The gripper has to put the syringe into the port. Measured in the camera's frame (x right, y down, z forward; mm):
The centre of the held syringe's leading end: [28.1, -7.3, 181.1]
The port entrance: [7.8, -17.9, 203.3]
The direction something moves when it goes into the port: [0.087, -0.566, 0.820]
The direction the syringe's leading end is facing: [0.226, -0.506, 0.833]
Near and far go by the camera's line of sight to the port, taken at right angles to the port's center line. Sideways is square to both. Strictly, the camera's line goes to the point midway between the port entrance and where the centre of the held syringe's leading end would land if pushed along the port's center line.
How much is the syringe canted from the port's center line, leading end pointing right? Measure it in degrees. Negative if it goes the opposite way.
8
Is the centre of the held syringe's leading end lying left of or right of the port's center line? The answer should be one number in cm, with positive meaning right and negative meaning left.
2.24
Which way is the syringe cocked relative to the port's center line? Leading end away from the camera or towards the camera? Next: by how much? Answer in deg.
Away, 4 degrees
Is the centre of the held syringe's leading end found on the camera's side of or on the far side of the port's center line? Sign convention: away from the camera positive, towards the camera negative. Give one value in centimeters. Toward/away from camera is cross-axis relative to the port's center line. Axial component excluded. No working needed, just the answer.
-0.31
